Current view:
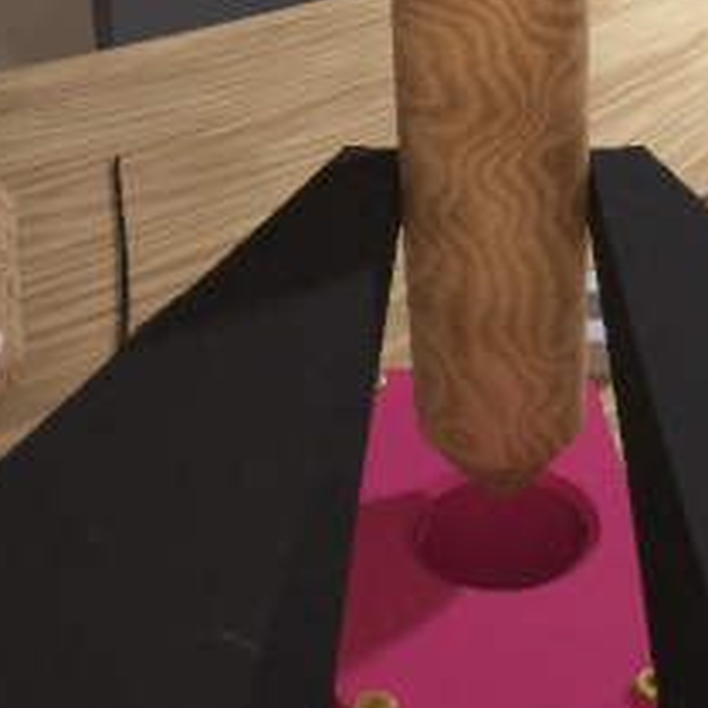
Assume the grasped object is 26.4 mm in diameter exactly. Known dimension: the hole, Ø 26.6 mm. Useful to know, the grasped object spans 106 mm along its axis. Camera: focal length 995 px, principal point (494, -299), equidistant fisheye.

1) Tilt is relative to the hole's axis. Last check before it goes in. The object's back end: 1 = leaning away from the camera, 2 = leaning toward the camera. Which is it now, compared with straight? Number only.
1
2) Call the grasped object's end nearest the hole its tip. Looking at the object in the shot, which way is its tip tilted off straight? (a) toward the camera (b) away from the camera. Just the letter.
a
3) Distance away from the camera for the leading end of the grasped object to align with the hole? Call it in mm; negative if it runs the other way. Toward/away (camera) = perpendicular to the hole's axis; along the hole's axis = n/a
-9.9
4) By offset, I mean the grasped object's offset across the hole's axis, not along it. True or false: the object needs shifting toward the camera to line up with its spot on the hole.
True
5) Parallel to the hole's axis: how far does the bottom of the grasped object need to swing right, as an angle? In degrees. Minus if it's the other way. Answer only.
-1
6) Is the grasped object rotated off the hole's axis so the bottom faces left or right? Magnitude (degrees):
1 deg right
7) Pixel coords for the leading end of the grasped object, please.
(502, 482)
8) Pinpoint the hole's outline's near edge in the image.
(500, 584)
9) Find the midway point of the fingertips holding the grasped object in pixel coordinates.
(494, 170)
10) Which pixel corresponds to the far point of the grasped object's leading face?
(502, 468)
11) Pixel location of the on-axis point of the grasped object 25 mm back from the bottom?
(499, 370)
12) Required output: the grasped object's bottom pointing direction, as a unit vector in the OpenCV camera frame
[0.02, 1.00, -0.03]
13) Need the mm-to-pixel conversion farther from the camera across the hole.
4.3
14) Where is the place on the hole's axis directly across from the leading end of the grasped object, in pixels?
(501, 523)
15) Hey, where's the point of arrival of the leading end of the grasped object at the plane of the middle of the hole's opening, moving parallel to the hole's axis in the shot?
(502, 483)
